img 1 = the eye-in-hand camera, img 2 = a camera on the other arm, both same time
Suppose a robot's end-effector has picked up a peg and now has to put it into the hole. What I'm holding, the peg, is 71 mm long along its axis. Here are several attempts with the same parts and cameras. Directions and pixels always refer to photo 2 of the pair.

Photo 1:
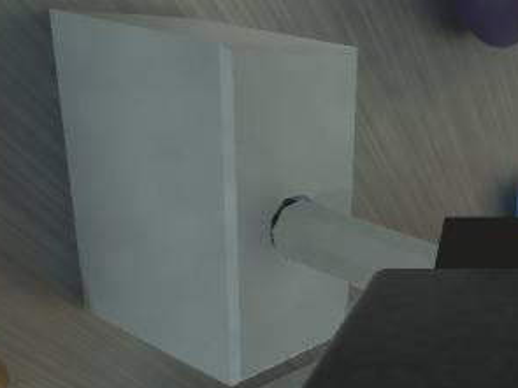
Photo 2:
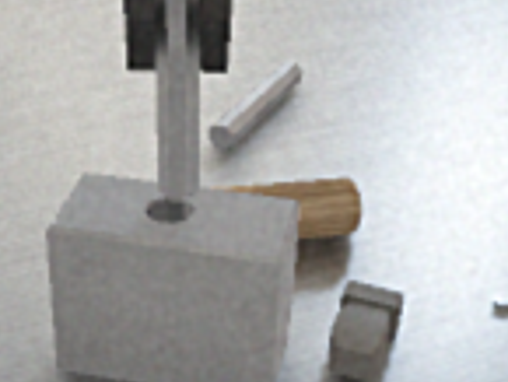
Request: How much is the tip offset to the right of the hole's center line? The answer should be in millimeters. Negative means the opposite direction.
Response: +2
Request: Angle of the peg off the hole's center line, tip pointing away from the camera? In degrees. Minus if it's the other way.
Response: -1
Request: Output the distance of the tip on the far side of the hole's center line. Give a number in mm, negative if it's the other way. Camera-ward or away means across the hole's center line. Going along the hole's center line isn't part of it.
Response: +4
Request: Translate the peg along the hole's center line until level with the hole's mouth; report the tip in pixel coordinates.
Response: x=178, y=202

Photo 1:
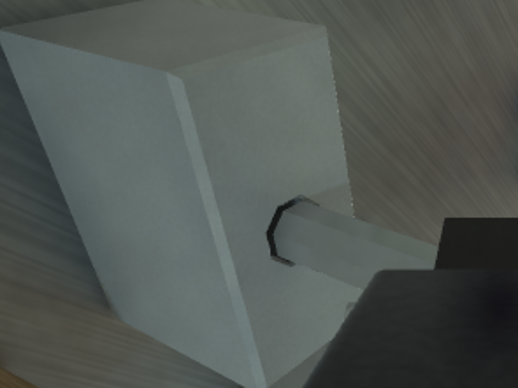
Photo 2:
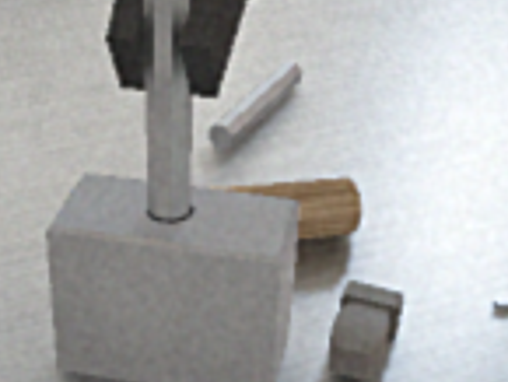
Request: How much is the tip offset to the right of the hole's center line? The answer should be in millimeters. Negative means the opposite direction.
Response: 0
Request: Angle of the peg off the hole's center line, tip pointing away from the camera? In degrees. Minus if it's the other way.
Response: 0
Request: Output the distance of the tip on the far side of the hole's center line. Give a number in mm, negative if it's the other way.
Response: 0
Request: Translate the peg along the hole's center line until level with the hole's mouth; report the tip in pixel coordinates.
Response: x=169, y=209

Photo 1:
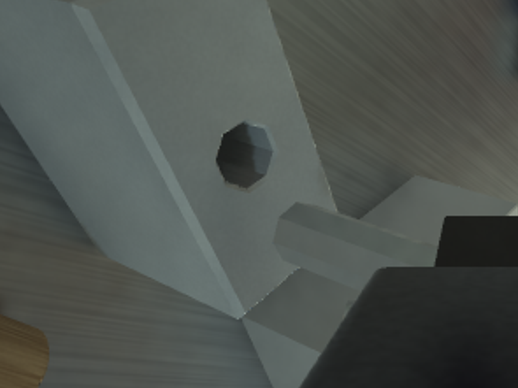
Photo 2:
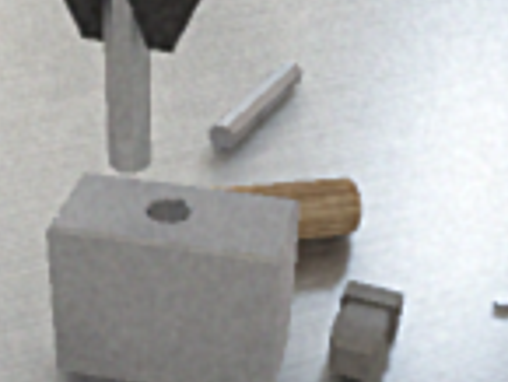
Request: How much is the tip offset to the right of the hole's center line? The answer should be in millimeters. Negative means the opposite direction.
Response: -10
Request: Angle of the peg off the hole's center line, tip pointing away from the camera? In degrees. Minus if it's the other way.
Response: 0
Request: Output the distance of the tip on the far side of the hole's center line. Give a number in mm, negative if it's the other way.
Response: +6
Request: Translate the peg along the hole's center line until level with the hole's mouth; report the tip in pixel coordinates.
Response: x=130, y=198

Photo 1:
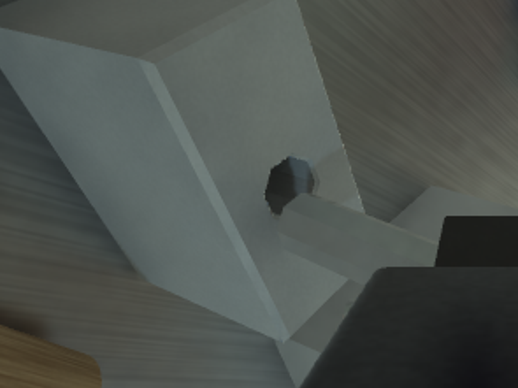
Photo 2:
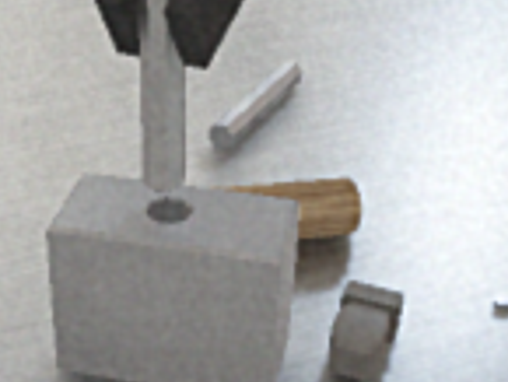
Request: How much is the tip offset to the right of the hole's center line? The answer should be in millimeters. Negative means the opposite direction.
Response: -1
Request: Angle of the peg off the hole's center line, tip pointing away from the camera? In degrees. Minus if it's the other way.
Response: -3
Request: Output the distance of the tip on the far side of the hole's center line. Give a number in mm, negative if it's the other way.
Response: +5
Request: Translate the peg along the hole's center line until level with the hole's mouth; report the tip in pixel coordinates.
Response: x=164, y=199
